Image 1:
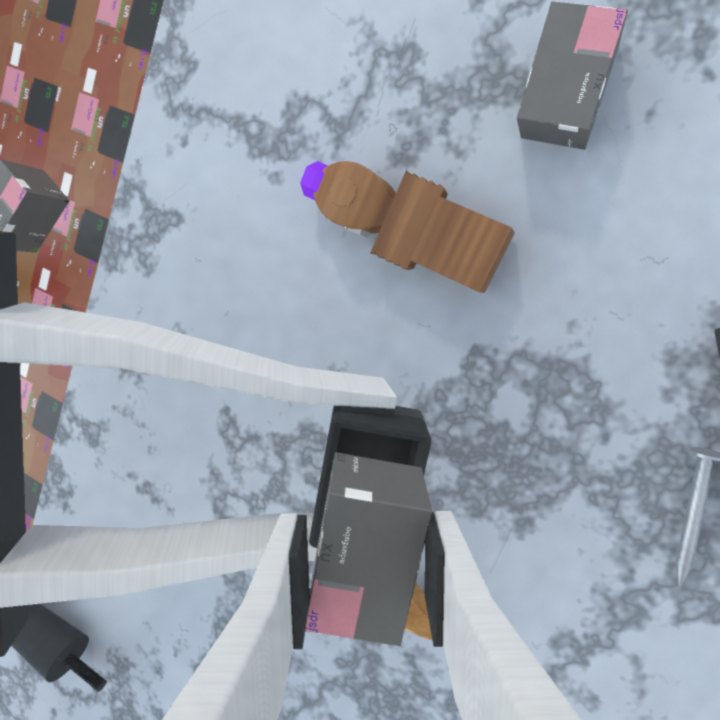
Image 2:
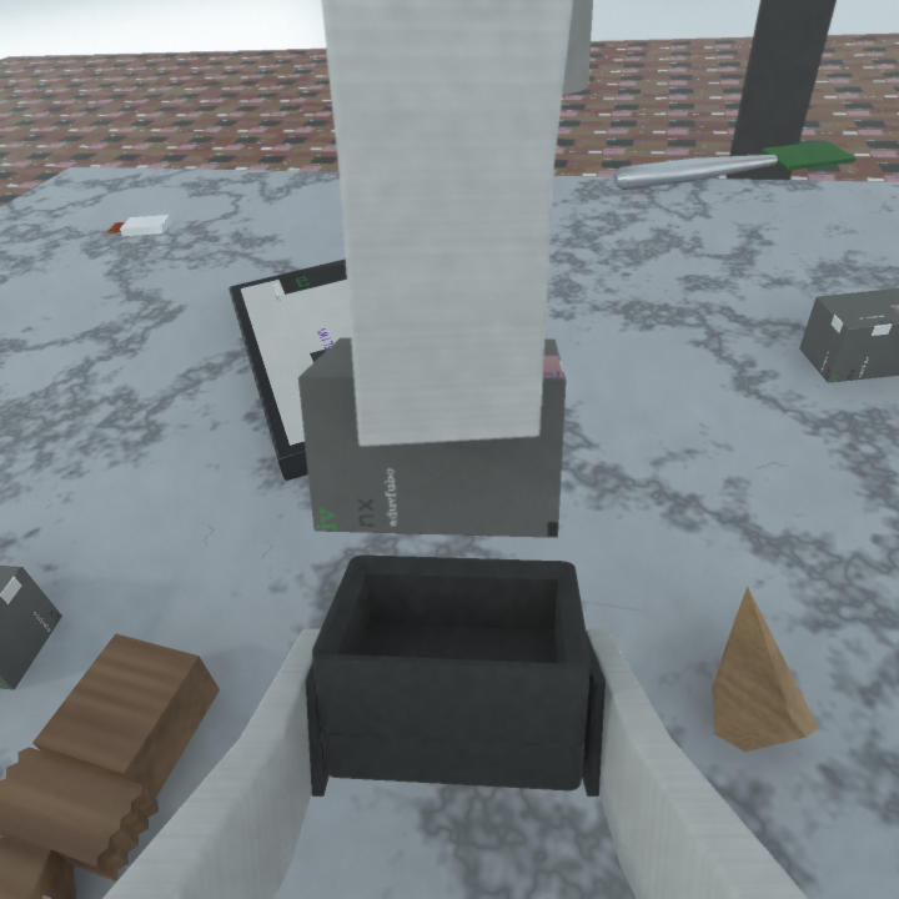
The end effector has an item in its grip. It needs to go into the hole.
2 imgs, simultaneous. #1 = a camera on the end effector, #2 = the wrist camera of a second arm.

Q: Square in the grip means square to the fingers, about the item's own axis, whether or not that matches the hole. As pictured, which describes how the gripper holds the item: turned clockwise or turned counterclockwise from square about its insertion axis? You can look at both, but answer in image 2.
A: It's held turned clockwise from square.
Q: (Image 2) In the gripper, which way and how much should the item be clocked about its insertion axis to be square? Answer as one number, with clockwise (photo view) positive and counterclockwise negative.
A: -12°
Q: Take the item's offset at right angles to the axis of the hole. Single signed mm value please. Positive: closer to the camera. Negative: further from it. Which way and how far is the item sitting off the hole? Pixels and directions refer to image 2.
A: 1.2
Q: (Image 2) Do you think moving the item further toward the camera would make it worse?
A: Yes
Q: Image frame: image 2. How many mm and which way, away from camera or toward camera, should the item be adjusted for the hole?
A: 1.2 mm away from the camera.
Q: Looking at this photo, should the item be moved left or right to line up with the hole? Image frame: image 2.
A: It should be moved right.
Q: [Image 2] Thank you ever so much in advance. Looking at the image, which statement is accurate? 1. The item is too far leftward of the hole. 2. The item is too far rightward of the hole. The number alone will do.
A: 1
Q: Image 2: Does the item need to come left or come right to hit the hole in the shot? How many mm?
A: Right, 1.9 mm
